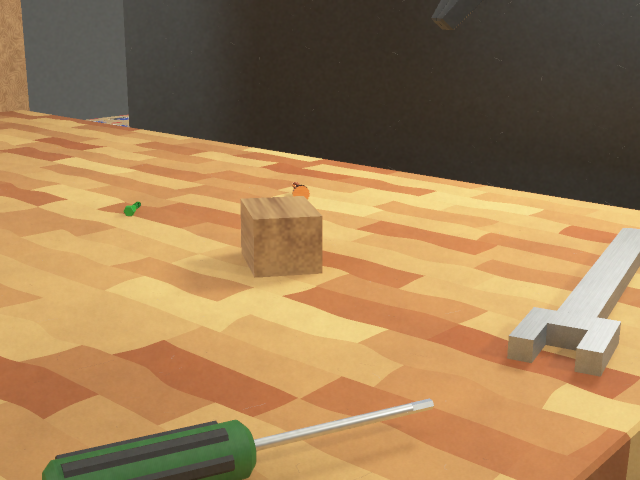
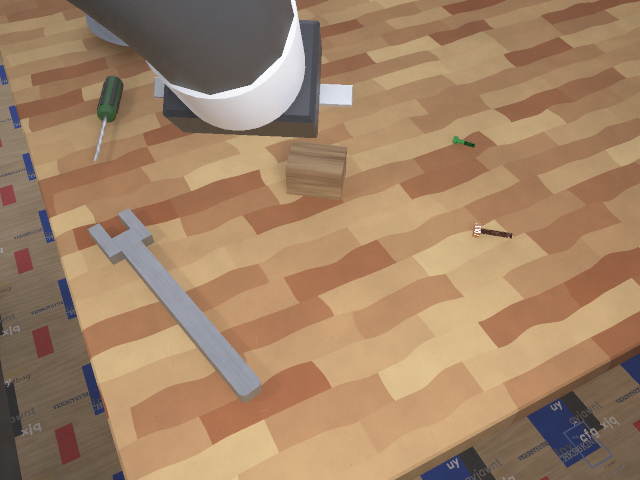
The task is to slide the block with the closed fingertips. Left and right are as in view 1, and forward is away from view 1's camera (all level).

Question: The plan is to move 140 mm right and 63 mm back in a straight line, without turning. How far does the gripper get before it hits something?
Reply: All the way
